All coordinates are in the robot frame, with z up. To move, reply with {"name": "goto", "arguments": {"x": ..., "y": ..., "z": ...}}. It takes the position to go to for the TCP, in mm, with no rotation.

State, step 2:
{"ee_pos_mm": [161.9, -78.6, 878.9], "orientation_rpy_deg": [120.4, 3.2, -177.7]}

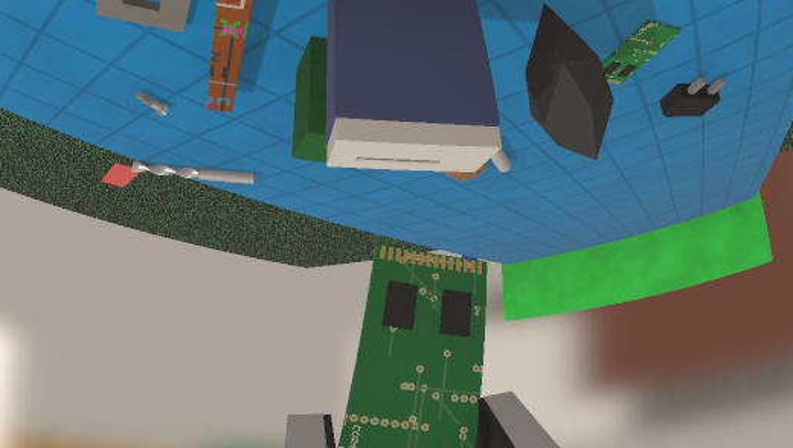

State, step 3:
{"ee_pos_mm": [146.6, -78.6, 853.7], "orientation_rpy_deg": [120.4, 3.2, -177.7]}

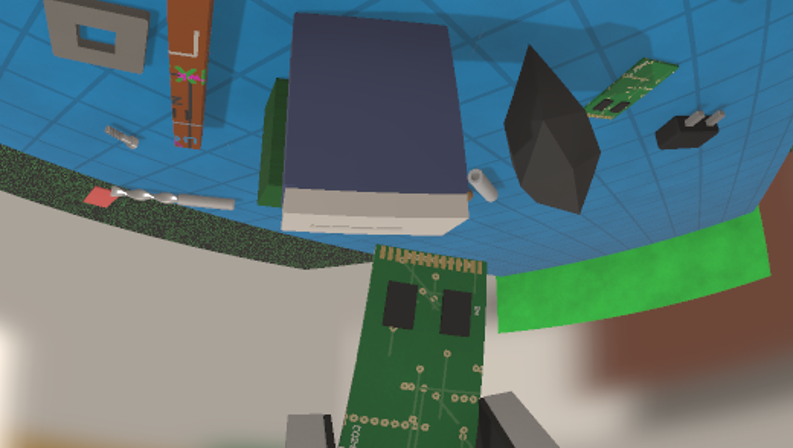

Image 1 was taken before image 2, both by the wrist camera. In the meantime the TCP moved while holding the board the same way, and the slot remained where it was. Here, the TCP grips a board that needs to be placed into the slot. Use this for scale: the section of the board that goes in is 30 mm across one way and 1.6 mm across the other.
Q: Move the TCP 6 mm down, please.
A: {"name": "goto", "arguments": {"x": 146.6, "y": -78.6, "z": 847.7}}
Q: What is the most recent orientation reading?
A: [120.4, 3.2, -177.7]
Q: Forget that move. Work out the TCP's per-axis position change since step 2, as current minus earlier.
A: [-15.3, 0.0, -25.2]
